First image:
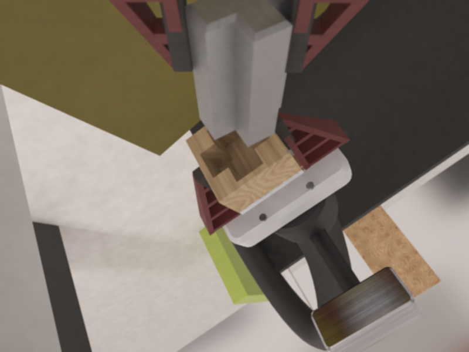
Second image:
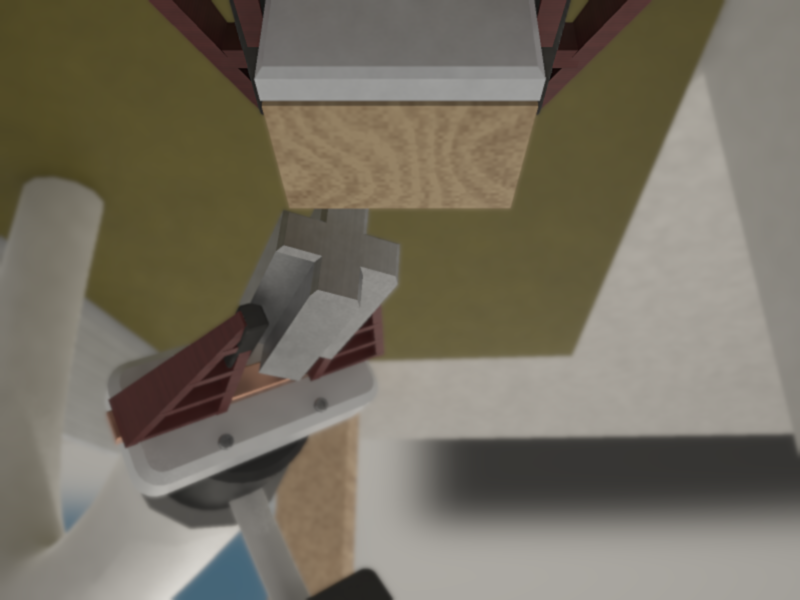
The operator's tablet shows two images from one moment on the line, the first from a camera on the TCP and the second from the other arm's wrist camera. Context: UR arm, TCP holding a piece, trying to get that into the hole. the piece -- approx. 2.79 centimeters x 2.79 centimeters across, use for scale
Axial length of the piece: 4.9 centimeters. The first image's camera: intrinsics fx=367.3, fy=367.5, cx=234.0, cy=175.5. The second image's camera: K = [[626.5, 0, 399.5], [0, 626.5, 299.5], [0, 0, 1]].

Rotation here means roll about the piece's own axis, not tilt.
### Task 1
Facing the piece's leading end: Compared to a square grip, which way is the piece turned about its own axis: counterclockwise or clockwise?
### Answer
Clockwise

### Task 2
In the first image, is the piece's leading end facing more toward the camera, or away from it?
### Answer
Away

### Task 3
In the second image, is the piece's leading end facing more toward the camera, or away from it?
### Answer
Toward

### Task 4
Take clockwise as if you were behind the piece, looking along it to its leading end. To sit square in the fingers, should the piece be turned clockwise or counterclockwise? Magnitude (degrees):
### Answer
31.4° clockwise

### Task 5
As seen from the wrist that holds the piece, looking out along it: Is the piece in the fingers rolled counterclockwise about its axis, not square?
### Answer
Yes

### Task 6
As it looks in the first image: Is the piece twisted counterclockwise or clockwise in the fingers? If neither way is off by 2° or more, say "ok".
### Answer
Counterclockwise
